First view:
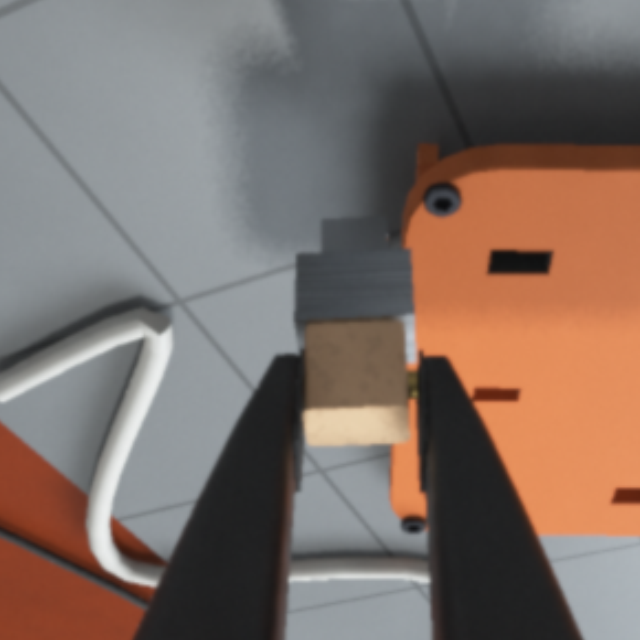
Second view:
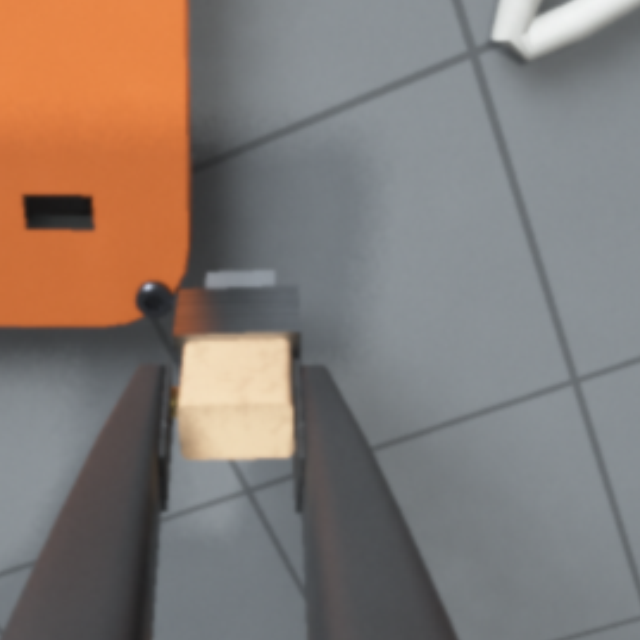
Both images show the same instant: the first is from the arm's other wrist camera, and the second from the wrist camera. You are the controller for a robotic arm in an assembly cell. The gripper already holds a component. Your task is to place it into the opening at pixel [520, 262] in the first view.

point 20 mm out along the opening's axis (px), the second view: (38, 278)
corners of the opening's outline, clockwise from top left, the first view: (490, 249), (554, 250), (548, 275), (486, 274)
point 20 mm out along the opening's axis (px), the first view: (530, 358)
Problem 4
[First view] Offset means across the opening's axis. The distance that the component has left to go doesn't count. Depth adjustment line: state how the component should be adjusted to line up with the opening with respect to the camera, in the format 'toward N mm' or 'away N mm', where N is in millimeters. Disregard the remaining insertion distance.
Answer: away 12.5 mm
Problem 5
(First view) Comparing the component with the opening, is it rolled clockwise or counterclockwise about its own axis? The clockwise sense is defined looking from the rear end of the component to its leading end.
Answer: counterclockwise
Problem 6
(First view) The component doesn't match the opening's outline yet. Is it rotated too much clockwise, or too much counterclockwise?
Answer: It's rotated too much counterclockwise.
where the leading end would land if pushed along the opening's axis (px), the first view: (355, 214)
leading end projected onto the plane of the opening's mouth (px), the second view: (241, 275)
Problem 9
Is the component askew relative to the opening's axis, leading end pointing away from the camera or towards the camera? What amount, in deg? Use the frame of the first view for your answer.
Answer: 0°
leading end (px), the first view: (354, 229)
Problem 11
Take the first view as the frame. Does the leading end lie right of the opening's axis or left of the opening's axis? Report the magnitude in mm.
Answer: left, 25.1 mm
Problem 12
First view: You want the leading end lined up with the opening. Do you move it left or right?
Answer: right
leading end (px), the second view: (241, 286)
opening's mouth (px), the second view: (58, 212)
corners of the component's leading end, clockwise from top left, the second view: (208, 272), (273, 270), (274, 300), (210, 302)
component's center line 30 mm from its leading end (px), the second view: (237, 400)
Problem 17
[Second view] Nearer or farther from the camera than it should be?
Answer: farther
